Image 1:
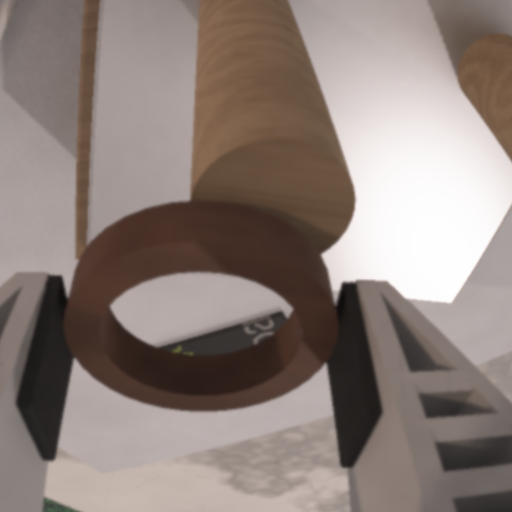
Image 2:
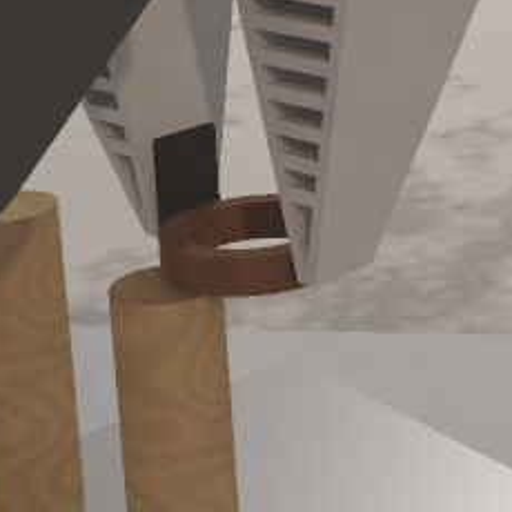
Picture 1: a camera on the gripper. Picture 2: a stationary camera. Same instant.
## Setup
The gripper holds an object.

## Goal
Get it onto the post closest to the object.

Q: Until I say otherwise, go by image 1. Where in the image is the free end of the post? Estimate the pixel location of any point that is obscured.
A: (273,210)

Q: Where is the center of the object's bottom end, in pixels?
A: (201,299)

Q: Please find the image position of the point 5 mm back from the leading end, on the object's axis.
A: (200,340)

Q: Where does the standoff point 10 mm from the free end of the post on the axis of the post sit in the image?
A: (284,296)

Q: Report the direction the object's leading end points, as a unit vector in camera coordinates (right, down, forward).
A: [0.02, -0.67, 0.74]

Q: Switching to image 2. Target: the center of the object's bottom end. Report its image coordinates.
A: (258,262)

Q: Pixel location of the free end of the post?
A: (165,284)

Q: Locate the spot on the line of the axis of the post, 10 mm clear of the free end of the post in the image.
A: (159,211)

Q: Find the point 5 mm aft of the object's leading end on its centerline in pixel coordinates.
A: (255,226)

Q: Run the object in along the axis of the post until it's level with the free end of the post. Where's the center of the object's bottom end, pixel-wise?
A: (258,269)

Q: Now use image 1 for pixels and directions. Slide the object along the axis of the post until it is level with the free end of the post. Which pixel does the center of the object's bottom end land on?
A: (201,291)

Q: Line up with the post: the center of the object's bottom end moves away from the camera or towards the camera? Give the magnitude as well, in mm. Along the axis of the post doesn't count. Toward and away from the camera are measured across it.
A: towards, 10 mm

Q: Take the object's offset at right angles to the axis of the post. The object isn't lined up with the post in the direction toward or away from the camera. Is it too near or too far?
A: Too far

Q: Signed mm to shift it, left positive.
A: -7 mm

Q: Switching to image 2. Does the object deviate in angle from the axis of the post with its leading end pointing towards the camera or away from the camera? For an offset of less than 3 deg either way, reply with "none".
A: none
